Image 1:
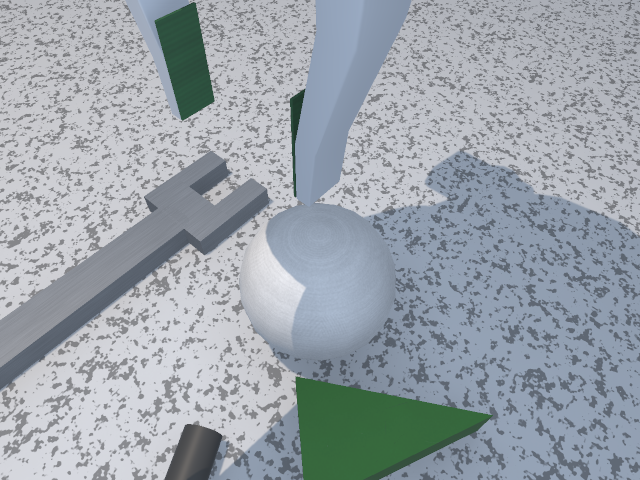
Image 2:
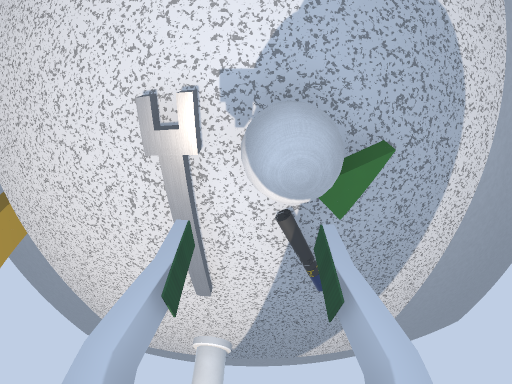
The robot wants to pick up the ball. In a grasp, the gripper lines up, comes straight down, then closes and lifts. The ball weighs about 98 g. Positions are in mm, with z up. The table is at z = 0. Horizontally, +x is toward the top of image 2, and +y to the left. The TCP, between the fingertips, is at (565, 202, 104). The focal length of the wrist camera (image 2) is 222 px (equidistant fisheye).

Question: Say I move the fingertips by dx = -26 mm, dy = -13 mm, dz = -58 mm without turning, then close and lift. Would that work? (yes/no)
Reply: no

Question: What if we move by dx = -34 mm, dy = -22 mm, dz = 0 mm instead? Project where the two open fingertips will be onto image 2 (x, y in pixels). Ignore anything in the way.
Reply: (247, 281) and (343, 280)

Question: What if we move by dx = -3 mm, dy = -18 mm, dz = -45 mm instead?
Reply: (243, 184) and (330, 187)
